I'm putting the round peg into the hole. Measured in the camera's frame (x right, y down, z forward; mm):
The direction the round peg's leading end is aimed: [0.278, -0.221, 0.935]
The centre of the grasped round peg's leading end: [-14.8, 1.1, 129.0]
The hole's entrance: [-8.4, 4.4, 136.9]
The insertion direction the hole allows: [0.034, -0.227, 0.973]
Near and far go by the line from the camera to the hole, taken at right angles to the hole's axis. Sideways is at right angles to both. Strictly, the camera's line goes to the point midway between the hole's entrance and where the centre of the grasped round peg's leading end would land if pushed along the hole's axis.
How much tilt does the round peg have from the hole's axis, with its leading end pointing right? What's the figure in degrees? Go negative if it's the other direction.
13

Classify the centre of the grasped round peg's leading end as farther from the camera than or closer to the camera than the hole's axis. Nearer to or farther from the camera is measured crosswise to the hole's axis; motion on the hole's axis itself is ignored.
Closer

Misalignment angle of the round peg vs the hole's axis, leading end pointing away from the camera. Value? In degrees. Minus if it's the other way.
-6

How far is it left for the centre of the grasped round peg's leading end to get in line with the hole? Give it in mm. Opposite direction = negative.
-8
